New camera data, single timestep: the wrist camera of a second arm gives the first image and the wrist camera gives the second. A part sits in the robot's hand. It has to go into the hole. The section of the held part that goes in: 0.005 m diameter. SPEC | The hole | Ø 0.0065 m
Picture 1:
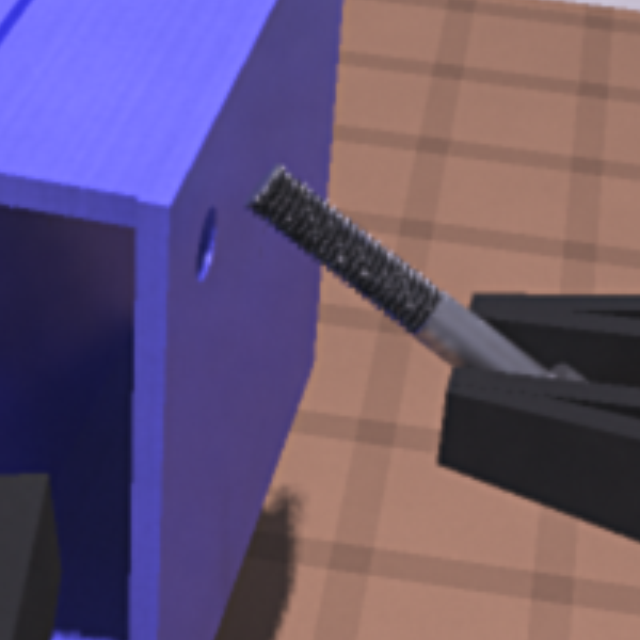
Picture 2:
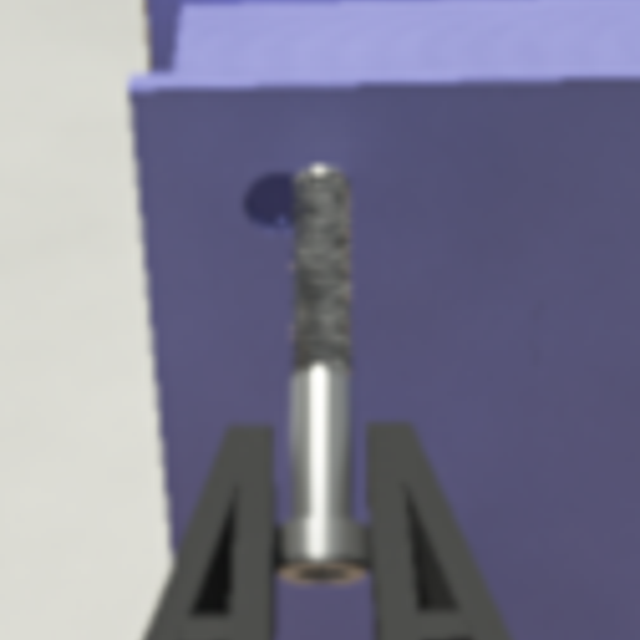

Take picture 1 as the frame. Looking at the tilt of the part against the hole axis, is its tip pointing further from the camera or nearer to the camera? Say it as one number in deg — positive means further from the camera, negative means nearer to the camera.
-19

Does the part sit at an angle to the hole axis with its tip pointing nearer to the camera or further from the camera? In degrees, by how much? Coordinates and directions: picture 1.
nearer, 19 degrees

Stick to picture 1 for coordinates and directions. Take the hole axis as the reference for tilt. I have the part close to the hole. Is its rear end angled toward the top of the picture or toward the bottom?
Bottom

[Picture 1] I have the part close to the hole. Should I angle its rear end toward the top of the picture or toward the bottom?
Top

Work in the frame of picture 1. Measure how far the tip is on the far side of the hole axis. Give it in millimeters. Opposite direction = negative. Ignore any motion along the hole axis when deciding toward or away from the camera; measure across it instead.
0.7

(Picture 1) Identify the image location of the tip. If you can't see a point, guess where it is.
(260, 184)

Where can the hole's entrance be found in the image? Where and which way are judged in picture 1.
(206, 243)

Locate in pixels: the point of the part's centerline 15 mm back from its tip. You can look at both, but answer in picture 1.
(397, 289)

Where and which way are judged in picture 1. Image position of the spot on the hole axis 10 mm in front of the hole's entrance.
(321, 263)

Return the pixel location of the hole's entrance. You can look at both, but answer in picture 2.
(280, 203)

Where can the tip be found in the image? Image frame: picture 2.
(321, 179)

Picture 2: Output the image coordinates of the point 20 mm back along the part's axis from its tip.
(322, 397)

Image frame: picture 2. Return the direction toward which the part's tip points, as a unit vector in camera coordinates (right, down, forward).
[0.01, -0.91, 0.40]

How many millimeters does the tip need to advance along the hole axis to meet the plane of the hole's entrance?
3.6 mm

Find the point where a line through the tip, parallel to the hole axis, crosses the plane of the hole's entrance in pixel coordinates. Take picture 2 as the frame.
(321, 159)

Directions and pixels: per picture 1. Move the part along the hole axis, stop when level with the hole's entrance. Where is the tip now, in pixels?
(219, 177)

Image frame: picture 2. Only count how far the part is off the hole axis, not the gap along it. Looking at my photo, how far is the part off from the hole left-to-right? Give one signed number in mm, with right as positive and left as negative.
+3.7 mm

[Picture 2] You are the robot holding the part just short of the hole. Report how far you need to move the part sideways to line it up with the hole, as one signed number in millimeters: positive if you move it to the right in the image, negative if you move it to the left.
-3.7 mm
